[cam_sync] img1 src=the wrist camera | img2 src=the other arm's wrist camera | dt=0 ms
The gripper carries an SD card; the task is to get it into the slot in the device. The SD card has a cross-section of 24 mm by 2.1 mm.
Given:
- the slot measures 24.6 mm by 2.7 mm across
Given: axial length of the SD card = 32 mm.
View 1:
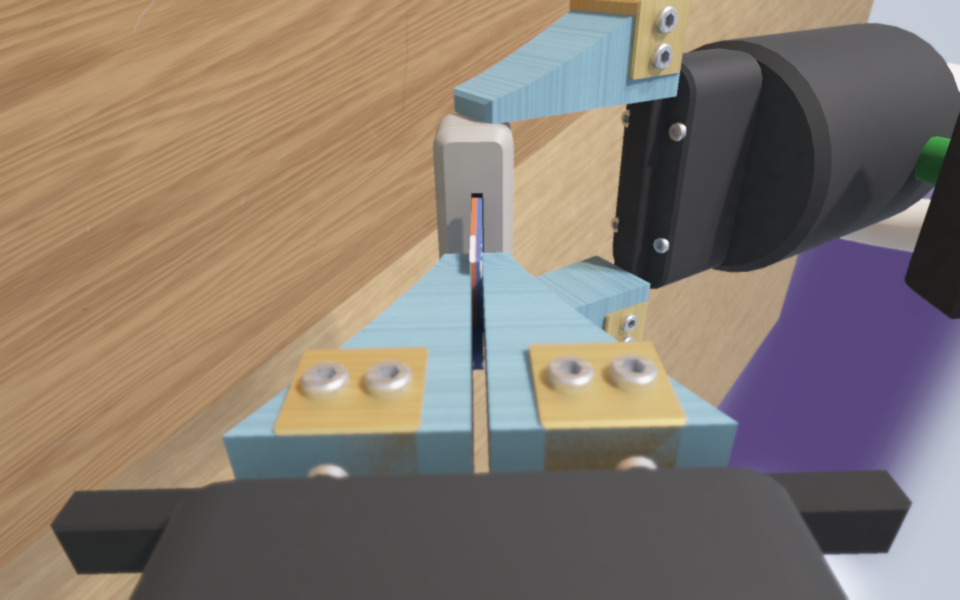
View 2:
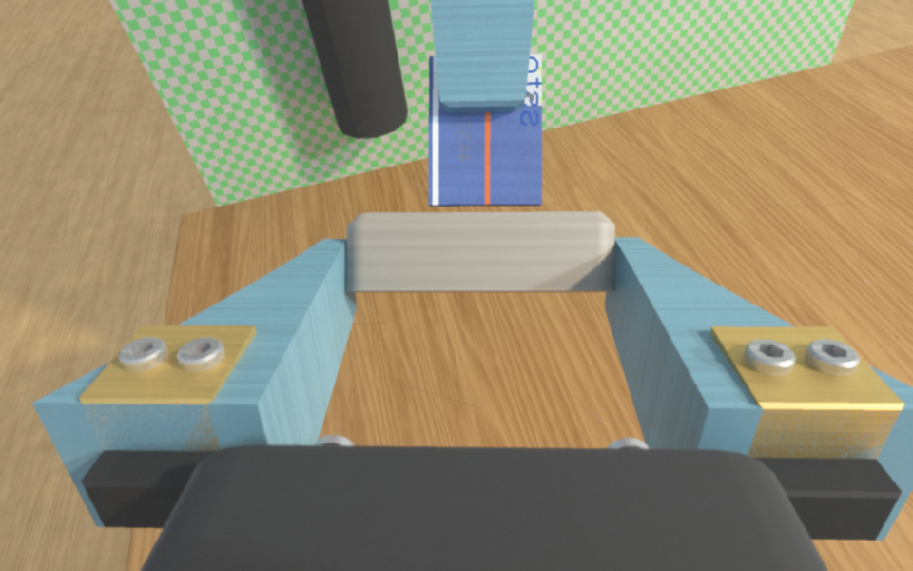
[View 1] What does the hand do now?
It's lined up and straight, so guide it straight in.
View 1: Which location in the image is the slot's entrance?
(478, 242)
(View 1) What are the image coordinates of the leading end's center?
(478, 246)
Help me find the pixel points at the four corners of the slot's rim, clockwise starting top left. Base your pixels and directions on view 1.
(471, 193), (483, 192), (484, 288), (473, 288)
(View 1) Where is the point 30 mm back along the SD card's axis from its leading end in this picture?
(477, 313)
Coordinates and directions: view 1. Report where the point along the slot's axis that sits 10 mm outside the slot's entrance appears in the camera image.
(477, 261)
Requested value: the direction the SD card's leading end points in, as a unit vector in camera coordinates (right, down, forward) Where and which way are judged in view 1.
[0.00, -0.50, 0.87]
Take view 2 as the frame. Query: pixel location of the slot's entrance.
(484, 216)
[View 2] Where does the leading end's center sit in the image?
(484, 205)
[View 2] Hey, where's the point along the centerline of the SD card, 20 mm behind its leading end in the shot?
(485, 112)
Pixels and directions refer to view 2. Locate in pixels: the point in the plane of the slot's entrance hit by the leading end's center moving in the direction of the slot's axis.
(484, 216)
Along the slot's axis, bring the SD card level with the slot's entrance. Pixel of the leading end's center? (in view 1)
(478, 242)
